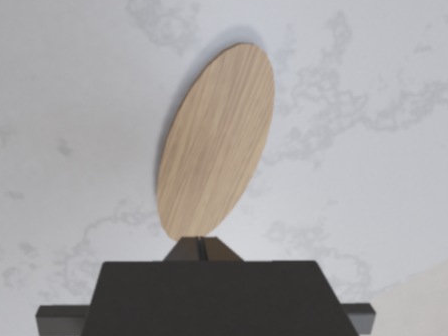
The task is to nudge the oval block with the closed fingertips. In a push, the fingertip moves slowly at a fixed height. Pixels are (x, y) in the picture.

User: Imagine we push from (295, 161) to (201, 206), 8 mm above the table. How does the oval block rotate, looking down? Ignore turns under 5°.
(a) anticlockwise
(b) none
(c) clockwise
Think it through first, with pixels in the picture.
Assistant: In the picture, it goes mostly left.
The center of mass is at (211, 151).
The push's line passes below the center of mass.
Pushing left, below the center of mass, turns it clockwise.
Answer: c
